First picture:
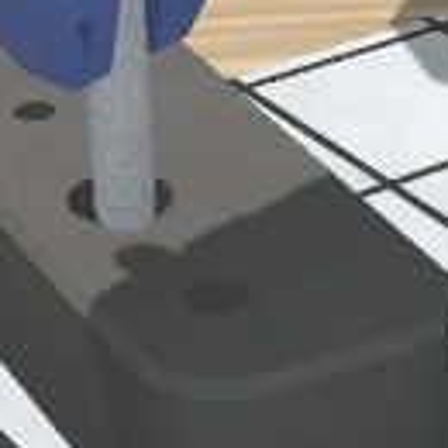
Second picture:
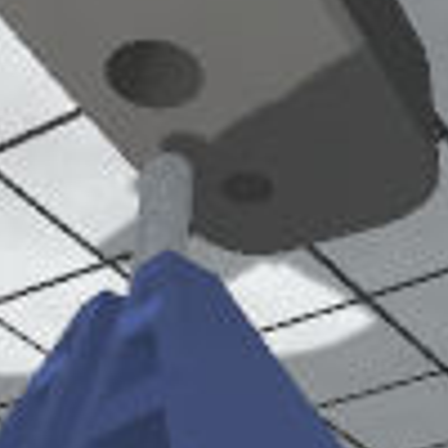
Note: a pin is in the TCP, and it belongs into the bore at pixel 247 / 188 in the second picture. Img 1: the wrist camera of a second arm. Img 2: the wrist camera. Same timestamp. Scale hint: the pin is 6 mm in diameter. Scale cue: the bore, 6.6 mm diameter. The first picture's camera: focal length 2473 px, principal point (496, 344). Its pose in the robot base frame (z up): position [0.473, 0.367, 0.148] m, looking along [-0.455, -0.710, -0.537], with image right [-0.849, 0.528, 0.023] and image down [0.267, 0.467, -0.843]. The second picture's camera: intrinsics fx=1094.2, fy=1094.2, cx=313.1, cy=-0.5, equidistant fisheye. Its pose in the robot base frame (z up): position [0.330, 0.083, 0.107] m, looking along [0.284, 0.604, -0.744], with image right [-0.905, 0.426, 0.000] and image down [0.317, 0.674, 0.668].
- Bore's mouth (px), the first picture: (217, 295)
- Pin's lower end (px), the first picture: (127, 230)
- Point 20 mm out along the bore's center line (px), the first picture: (209, 114)
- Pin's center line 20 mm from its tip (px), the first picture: (115, 49)
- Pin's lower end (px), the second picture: (170, 158)
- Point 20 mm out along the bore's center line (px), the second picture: (240, 323)
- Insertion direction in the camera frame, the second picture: [0.00, -0.67, 0.74]
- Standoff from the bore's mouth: 2.6 mm
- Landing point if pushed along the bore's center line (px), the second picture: (172, 141)
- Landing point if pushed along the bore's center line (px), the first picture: (128, 253)
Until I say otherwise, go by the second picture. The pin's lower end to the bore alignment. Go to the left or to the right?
Right
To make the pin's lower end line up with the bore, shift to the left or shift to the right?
Right
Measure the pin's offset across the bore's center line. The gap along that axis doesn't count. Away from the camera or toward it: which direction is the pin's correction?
Away from the camera.
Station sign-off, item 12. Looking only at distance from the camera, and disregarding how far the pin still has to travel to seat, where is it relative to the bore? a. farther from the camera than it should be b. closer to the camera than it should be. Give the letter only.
b
